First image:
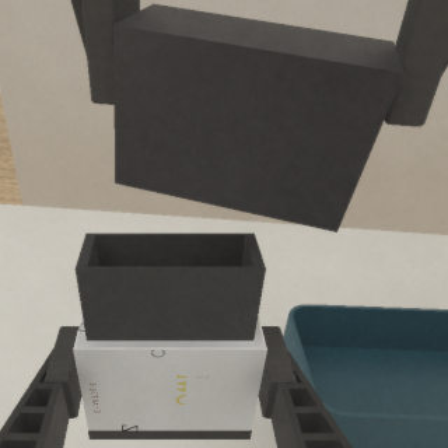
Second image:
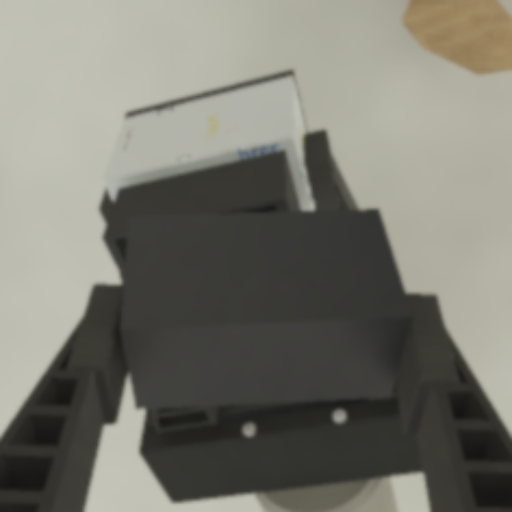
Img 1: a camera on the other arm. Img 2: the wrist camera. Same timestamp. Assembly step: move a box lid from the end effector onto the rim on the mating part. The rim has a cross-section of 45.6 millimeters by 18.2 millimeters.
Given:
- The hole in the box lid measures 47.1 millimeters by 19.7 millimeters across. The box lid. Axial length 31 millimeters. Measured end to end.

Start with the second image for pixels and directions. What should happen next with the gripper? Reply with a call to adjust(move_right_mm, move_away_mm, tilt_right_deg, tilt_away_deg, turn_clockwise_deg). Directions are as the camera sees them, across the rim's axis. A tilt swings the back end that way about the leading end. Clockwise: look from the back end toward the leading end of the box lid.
adjust(-11.7, 10.8, -6, -4, -16)

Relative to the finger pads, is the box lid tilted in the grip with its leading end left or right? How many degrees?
Left, 6 degrees

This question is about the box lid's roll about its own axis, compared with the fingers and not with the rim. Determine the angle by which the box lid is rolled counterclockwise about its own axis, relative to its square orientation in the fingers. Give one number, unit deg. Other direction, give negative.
0
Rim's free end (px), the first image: [170, 249]
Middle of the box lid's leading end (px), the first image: [231, 184]
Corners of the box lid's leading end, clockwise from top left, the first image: [147, 145], [338, 184], [336, 233], [115, 184]
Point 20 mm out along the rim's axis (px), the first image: [170, 170]
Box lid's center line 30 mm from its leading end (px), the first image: [260, 38]
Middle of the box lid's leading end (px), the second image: [254, 255]
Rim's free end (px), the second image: [203, 249]
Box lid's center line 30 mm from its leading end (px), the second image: [266, 362]
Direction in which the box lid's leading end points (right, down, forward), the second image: [-0.07, -0.75, 0.66]
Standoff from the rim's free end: 15 mm
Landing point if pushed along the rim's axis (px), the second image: [255, 217]
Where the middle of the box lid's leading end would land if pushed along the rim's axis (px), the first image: [226, 238]
